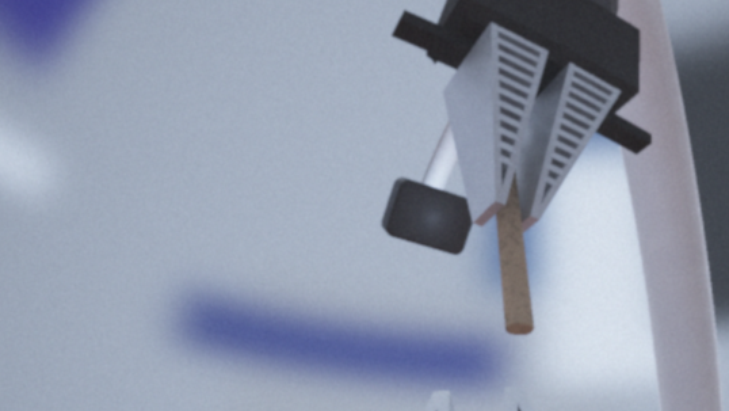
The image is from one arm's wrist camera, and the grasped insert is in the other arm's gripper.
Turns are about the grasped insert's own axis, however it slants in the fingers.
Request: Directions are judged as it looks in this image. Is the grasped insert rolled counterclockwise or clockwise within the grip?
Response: counterclockwise
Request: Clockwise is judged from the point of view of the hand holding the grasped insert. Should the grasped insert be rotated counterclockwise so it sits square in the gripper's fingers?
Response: yes
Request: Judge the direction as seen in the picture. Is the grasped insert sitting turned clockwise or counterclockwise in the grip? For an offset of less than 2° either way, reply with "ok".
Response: counterclockwise
